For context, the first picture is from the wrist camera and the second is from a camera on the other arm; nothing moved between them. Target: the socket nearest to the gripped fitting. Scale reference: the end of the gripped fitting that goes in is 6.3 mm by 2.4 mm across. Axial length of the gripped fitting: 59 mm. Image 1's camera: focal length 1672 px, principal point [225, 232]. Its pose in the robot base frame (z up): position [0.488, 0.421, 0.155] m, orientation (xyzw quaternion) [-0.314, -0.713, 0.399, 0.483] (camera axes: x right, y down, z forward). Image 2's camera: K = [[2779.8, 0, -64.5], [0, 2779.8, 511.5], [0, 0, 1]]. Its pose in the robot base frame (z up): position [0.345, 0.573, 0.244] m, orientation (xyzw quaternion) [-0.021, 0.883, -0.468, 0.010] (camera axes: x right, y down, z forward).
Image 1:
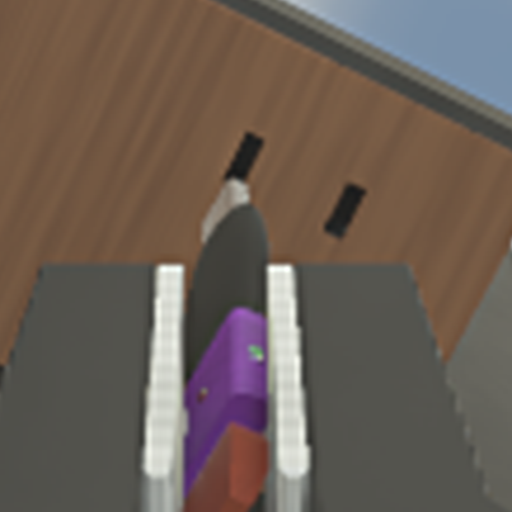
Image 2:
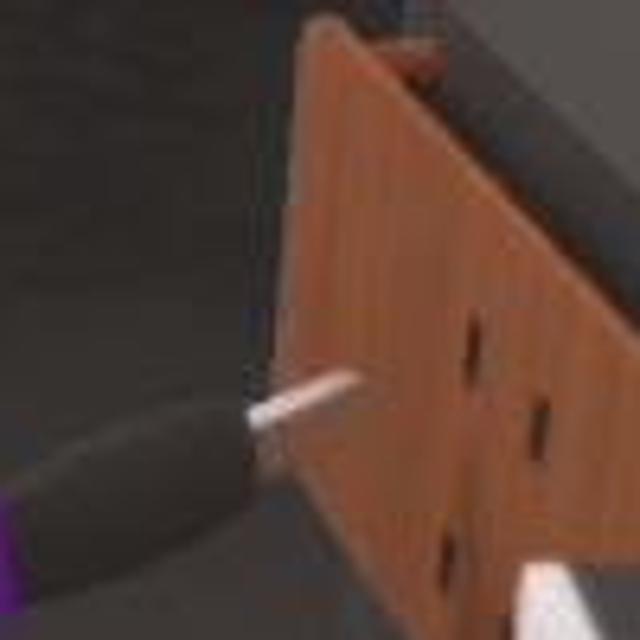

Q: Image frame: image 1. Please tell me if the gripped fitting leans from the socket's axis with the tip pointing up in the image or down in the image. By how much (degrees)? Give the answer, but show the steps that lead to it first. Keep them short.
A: Tip at [225, 201]
50 mm back along its center line: [225, 458]
If it were straight, that would be at [183, 321]
The difference has a component of 142.0 px down in the image
At about 12.08 px/mm, that's 142.0 / 12.08 = 11.8 mm
Its rear end leans asin(11.8 / 50) = 14° that way, so its tip points up in the image
=> 14° up
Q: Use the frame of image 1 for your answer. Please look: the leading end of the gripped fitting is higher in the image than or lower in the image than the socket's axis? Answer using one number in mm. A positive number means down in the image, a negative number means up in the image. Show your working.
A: Tip at [225, 201], socket at [243, 160]
Gap along the axis ≈ 10.0 mm
Pushed straight in, it lands at [231, 185]
Its miss has a component of 24.6 px down in the image
Scale that way ≈ 8.74 px/mm
Offset = 24.6 / 8.74 = 2.8 mm
=> 2.8
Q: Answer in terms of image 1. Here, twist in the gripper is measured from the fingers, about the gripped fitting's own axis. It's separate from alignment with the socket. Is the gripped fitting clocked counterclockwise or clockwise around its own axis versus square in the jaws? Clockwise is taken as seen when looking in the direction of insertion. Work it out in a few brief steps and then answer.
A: Across its tip, its midline runs from [217, 197] to [233, 205]
Square in the fingers, that would run from [216, 201] to [234, 201]
So it's rolled about 27° clockwise
=> clockwise
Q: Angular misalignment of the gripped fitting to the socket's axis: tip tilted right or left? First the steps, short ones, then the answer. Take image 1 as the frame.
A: Tip at [225, 201]
50 mm back along its center line: [225, 458]
If it were straight, that would be at [183, 321]
The difference has a component of 39.7 px right
At about 12.45 px/mm, that's 39.7 / 12.45 = 3.2 mm
Its rear end leans asin(3.2 / 50) = 4° that way, so its tip points left
=> left
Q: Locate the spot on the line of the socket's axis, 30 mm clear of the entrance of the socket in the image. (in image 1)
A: [226, 212]
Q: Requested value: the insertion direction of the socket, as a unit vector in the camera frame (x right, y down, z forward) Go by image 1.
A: [0.07, -0.21, 0.98]
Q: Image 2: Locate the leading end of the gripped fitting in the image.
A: [360, 400]
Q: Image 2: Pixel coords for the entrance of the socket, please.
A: [473, 353]
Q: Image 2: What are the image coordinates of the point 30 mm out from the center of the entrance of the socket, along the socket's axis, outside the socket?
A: [137, 401]
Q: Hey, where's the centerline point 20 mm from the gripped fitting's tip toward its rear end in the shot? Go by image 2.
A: [153, 490]
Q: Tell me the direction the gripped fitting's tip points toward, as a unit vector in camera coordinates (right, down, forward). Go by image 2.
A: [0.89, -0.38, 0.24]
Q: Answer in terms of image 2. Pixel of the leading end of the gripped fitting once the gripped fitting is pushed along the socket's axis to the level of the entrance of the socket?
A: [468, 384]
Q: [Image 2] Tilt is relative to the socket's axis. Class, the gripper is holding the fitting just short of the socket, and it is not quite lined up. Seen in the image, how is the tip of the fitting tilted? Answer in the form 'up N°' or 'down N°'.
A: up 14°
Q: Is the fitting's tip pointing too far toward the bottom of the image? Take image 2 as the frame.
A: No
